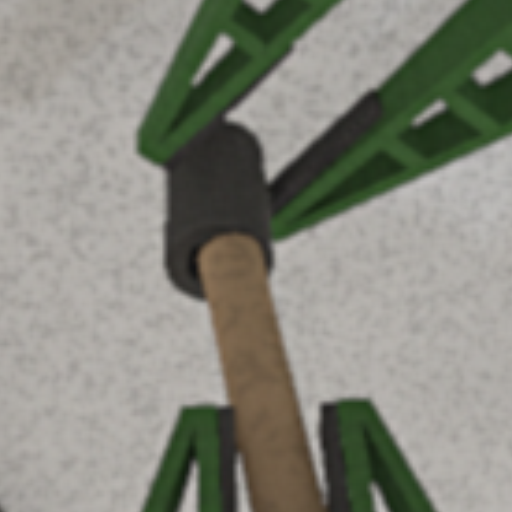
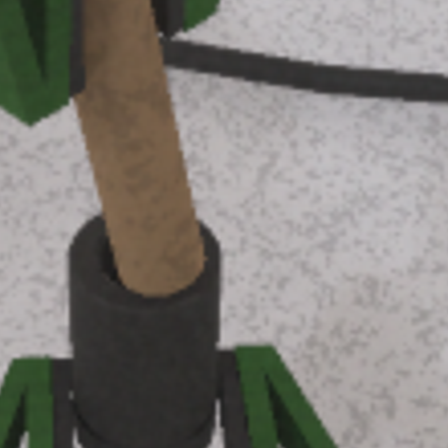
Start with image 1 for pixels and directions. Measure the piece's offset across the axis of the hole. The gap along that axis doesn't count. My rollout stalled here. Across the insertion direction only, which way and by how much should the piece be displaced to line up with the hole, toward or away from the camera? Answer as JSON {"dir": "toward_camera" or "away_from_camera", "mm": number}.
{"dir": "away_from_camera", "mm": 3.5}
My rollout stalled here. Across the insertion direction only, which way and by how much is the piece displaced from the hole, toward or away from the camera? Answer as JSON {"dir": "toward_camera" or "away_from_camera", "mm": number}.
{"dir": "toward_camera", "mm": 3.5}
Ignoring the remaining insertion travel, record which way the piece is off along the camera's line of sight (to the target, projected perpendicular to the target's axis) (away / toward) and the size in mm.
Toward, 3.5 mm
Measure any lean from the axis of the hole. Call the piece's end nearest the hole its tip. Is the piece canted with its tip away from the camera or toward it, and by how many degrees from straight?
Tip toward the camera, 7°
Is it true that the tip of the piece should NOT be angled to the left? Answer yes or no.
yes
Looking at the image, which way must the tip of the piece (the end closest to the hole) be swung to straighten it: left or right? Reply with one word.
right
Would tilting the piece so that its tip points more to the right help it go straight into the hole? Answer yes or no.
yes
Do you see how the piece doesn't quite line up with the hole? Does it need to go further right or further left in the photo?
It needs to go further left.
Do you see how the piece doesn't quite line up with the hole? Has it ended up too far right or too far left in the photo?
It's ended up too far right.
